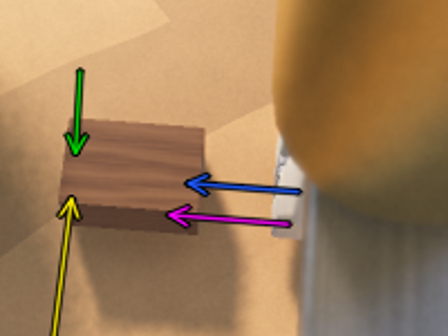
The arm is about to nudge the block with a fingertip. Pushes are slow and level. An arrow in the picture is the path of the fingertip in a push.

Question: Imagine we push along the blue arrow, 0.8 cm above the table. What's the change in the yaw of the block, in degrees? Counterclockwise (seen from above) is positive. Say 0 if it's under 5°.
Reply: 0
